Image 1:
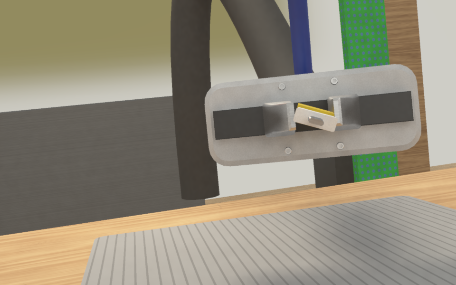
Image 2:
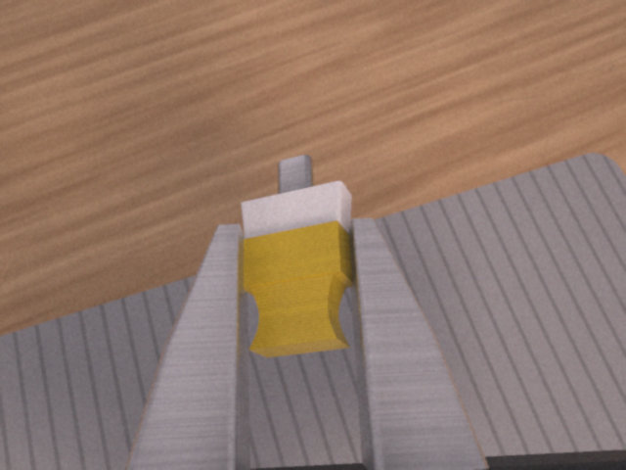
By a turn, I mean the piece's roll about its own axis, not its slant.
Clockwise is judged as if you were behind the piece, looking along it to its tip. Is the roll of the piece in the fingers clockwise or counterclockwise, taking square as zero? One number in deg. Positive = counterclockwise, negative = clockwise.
21
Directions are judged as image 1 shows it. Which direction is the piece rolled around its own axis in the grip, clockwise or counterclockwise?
Clockwise
